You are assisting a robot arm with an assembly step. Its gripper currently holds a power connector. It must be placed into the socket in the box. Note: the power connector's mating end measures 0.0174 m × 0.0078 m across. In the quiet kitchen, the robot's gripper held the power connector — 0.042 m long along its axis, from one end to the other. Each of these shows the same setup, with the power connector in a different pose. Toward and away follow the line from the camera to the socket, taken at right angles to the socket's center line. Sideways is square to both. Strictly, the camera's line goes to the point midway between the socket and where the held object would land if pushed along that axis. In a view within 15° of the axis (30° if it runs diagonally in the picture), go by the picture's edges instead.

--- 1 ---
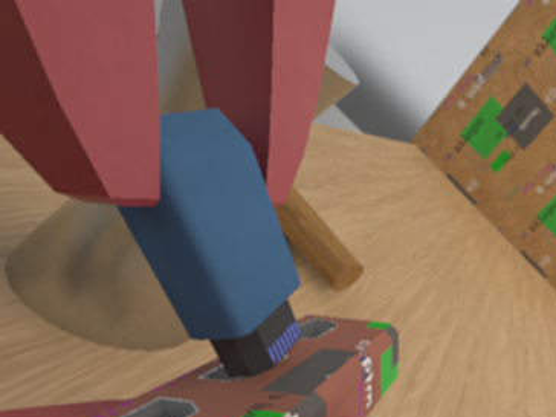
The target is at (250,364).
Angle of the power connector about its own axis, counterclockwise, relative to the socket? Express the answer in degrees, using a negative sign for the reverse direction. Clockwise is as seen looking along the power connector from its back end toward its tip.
0
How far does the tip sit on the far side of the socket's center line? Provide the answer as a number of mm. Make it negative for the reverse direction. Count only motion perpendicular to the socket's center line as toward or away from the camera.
-2.4
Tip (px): (271,352)
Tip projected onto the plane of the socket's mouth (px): (272,366)

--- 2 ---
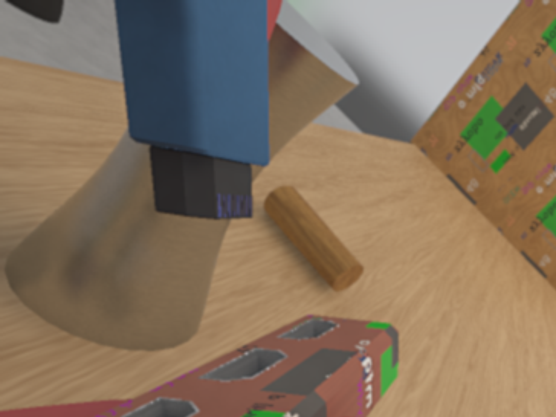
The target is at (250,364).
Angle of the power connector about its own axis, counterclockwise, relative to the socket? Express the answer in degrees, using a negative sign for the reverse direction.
+6
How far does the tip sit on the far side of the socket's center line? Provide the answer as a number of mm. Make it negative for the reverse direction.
-1.8
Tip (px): (213,215)
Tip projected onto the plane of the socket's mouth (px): (233,368)

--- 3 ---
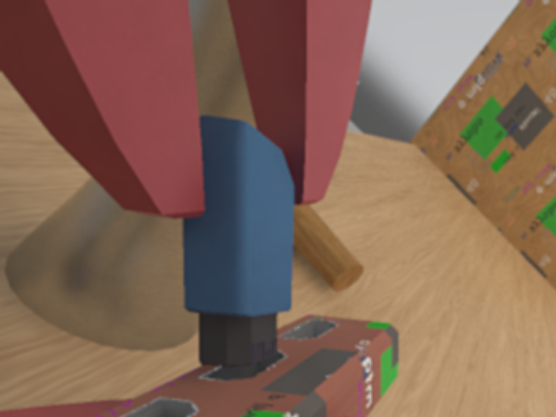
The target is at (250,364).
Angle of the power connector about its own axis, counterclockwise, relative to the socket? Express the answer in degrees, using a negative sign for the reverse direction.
+9
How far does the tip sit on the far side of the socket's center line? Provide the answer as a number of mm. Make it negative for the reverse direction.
-1.4
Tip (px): (244,358)
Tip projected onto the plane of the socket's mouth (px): (245,366)

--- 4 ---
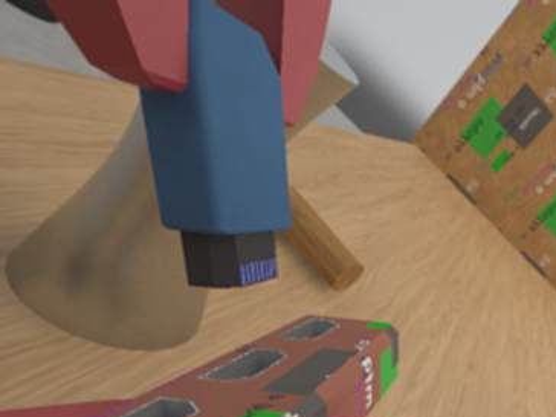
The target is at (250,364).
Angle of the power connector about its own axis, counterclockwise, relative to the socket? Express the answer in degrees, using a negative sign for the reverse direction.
0
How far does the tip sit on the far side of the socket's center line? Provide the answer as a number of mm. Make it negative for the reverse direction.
0.0
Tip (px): (241,280)
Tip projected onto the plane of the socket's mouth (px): (250,364)

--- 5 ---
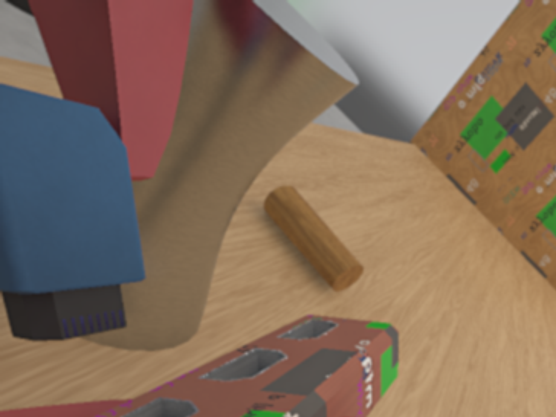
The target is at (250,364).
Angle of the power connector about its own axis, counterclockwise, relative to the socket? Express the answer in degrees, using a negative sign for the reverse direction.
-7
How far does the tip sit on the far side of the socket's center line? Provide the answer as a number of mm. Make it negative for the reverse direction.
+21.4
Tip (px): (81,331)
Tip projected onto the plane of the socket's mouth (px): (85,349)

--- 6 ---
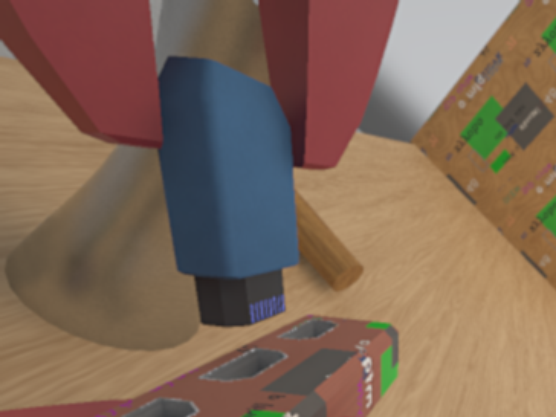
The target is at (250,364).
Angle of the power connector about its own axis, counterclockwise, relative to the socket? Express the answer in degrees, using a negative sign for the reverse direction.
-1
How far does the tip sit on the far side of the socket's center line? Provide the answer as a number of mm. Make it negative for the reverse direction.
+1.5
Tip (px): (250,316)
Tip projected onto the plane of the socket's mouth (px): (255,361)

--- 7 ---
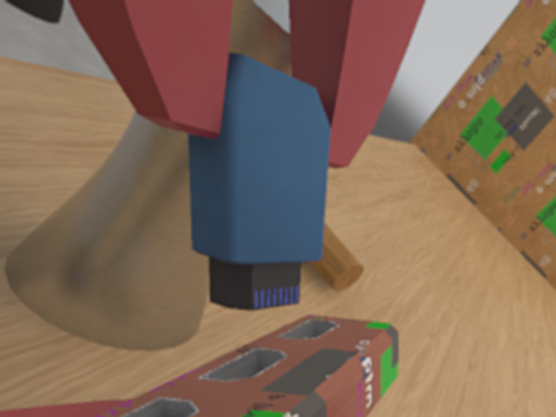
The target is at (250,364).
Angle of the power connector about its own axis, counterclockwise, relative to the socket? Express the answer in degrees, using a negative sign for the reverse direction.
-17
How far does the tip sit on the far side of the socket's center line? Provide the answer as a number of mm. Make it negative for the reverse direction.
+4.4
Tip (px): (262,302)
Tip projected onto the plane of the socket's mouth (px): (267,355)
